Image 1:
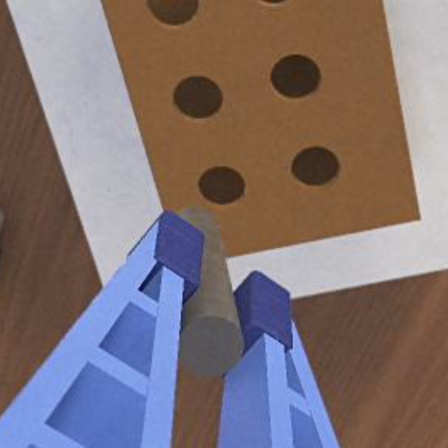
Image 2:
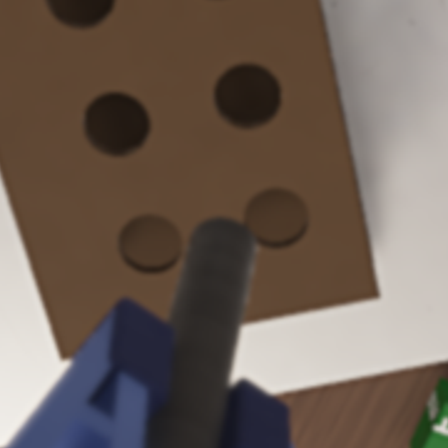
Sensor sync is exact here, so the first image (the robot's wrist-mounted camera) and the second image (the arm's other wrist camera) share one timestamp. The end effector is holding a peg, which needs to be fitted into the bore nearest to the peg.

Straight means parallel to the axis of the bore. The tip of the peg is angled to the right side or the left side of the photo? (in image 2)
It is angled to the right side.
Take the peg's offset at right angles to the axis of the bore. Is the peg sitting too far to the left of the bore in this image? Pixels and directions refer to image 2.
Yes
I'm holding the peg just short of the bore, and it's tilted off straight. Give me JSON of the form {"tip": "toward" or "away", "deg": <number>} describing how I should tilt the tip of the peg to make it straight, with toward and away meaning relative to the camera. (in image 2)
{"tip": "away", "deg": 9}
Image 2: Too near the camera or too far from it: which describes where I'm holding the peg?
Too near the camera.
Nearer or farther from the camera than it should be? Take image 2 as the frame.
nearer
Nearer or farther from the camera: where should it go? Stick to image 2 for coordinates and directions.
farther
